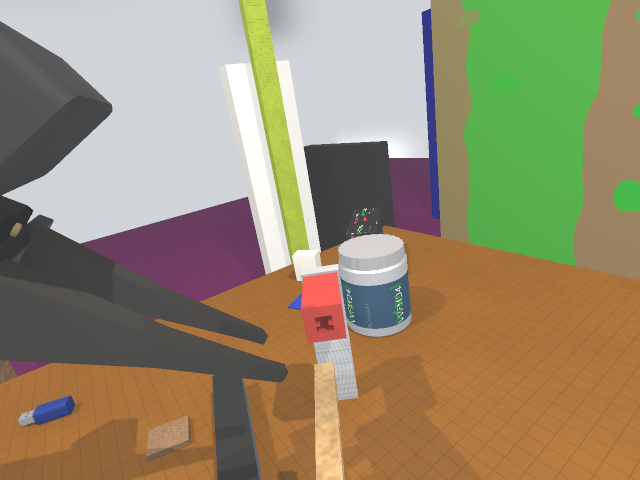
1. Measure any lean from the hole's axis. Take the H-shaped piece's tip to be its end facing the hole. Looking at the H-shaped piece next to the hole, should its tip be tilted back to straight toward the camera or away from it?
Its tip should be tilted back away from the camera.

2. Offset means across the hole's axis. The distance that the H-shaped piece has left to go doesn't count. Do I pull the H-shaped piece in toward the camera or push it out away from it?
Push it out away from the camera, 3 mm.

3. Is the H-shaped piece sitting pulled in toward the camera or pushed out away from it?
Pulled in toward the camera, 3 mm.

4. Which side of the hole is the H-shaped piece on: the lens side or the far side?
the lens side
